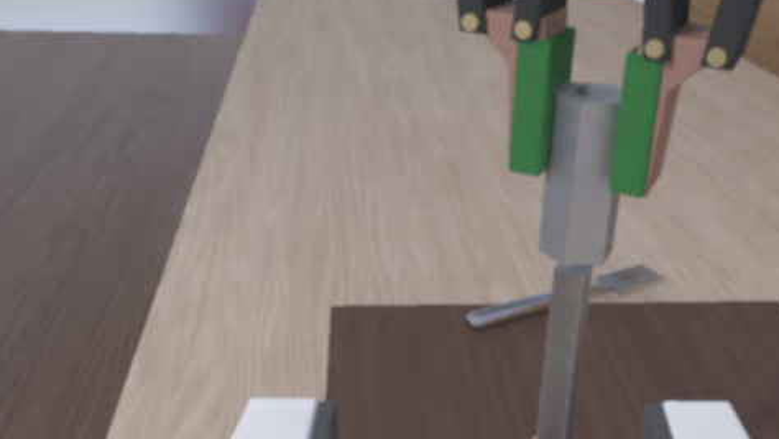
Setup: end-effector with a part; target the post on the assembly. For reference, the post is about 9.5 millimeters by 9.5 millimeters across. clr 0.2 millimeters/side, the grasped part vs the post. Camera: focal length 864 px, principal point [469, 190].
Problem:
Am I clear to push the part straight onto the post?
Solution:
Yes. It's lined up and straight, so guide it straight on.
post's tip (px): [573, 267]
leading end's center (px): [575, 250]
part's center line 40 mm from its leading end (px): [590, 120]
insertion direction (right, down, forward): [-0.06, 0.92, 0.38]
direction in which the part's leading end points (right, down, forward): [-0.06, 0.92, 0.38]
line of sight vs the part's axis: 64°
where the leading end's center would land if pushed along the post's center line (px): [573, 267]
